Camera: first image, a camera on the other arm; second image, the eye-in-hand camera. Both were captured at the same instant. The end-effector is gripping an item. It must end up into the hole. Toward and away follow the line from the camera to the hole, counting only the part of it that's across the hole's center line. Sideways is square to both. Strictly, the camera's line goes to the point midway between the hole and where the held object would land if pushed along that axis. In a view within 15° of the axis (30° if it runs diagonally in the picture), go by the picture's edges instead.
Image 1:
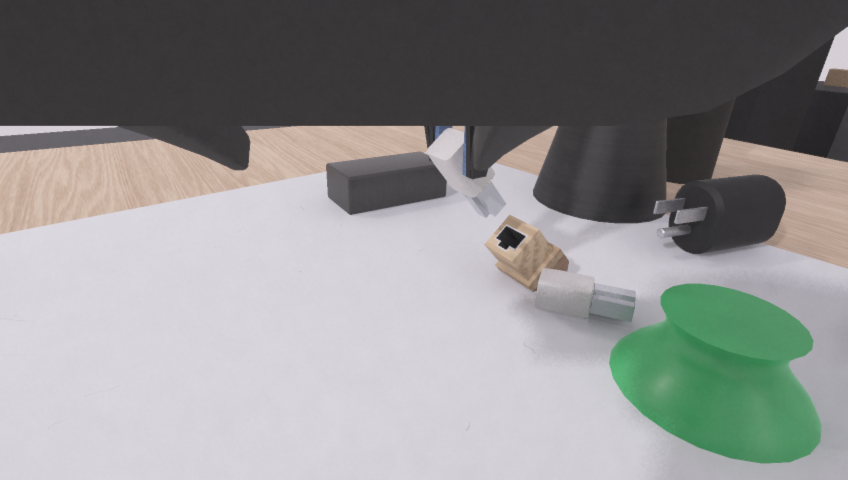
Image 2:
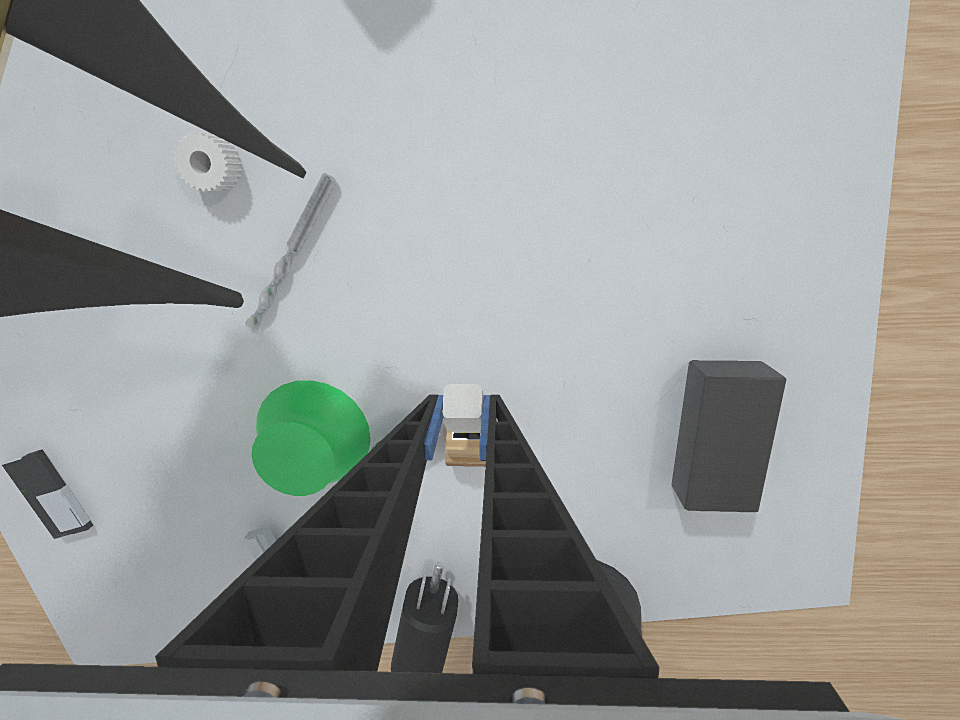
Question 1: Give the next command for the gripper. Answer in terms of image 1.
Move the item 2 mm to the left and 2 mm nearer to the camera. Then guide it straight in.
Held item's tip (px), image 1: [491, 205]
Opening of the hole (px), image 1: [510, 237]
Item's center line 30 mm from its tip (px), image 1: [454, 154]
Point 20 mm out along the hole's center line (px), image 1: [488, 209]
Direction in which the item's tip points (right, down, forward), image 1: [0.52, 0.56, 0.65]
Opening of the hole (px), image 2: [466, 431]
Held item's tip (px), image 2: [468, 425]
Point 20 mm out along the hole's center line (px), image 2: [464, 418]
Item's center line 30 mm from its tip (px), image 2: [463, 405]
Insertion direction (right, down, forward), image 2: [0.03, 0.39, 0.92]
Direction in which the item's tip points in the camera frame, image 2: [0.04, 0.36, 0.93]
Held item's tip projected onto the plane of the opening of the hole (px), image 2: [470, 436]
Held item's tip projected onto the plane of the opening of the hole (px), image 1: [511, 231]
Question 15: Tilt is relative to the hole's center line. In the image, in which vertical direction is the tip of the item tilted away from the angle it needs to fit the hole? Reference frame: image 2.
Up
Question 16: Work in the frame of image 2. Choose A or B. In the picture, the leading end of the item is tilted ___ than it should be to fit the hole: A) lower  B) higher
B
